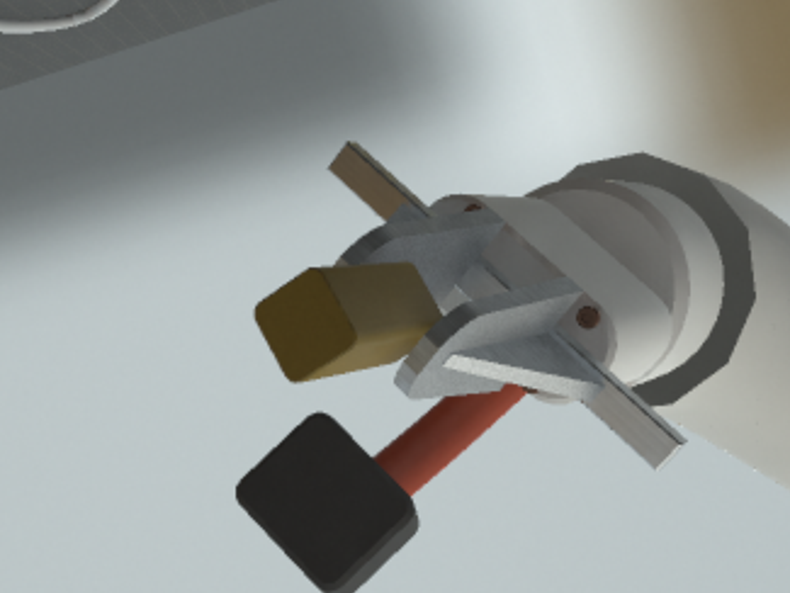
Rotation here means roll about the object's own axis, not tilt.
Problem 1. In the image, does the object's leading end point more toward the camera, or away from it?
Toward

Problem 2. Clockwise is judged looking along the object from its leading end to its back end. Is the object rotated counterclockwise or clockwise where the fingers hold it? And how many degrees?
18° clockwise
